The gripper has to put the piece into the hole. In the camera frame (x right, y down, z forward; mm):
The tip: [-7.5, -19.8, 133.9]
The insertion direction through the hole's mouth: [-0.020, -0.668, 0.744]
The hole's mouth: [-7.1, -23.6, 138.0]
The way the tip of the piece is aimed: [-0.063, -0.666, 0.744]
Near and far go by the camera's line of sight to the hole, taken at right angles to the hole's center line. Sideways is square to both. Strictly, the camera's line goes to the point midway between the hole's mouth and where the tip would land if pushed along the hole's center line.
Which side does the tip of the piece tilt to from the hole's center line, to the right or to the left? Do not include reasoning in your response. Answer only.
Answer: Left
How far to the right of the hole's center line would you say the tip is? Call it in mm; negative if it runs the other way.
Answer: -0.4
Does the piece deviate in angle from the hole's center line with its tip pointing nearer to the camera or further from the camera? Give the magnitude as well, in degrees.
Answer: 0°
